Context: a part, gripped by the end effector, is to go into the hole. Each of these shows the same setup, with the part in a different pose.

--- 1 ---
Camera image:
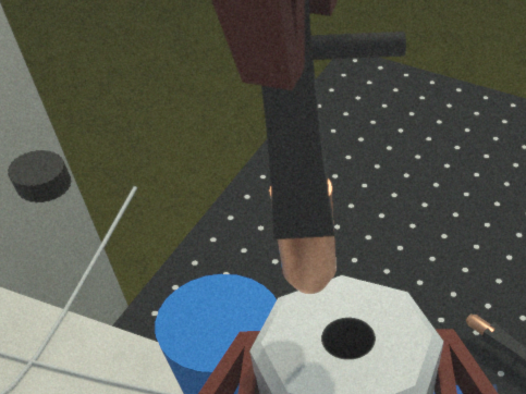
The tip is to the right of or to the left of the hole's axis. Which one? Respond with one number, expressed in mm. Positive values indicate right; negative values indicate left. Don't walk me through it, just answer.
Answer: -4.7

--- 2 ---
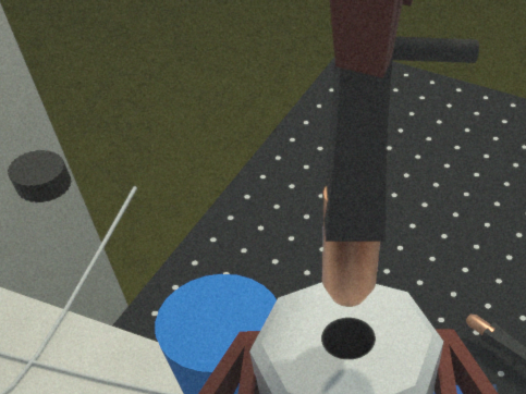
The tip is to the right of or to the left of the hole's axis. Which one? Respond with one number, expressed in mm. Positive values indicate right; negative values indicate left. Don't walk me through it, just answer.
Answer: 0.0

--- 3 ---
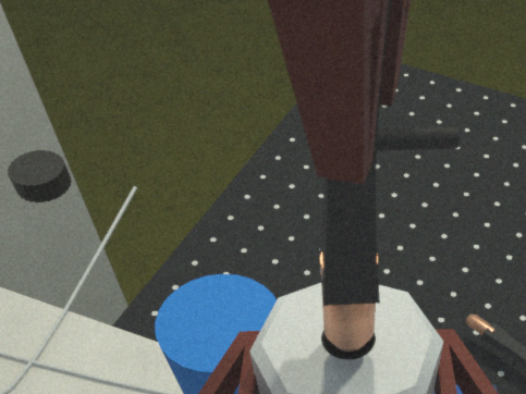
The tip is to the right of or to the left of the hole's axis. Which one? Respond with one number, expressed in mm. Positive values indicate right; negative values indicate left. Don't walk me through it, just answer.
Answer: +0.1

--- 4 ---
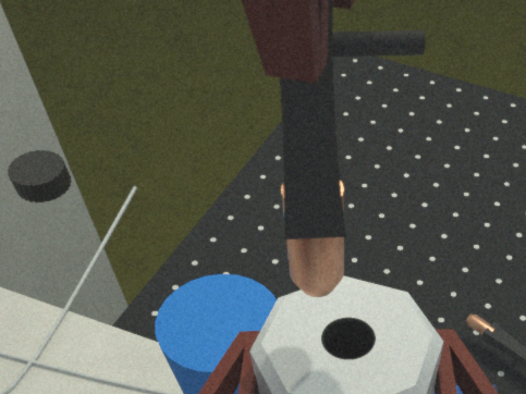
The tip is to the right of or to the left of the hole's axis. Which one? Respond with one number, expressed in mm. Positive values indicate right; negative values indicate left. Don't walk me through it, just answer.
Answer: -3.8

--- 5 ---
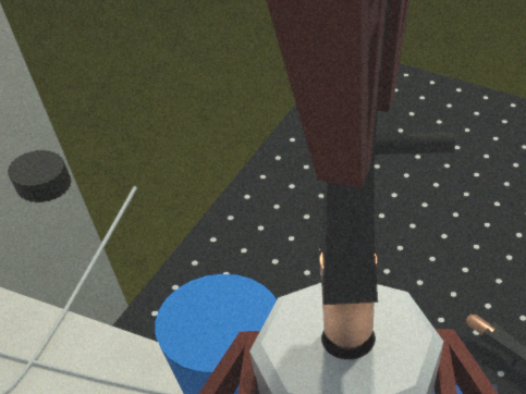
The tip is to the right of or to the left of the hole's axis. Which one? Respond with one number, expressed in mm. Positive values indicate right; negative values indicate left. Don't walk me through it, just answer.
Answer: 0.0

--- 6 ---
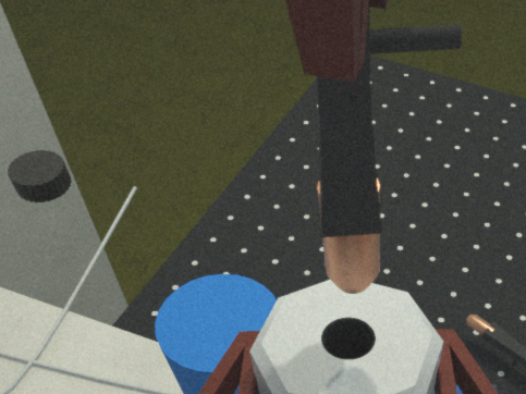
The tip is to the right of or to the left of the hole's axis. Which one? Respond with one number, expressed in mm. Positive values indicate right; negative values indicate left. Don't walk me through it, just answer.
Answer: +0.6

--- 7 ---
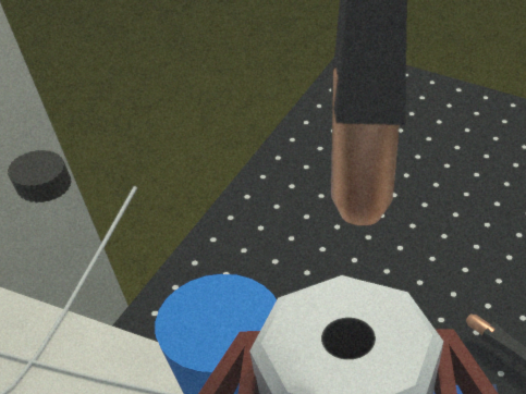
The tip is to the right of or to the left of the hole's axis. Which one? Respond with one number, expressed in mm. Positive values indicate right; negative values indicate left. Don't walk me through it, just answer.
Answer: +1.4

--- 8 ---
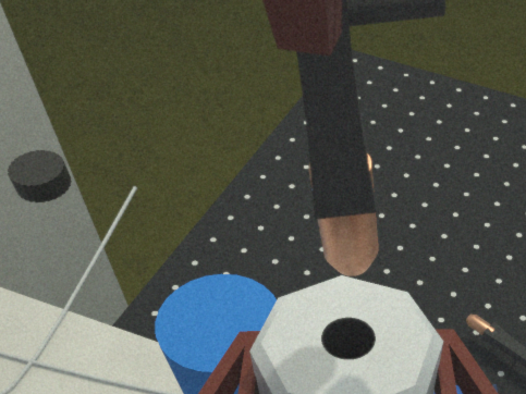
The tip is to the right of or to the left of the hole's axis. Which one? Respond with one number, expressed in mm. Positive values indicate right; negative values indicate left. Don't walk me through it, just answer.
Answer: +0.5
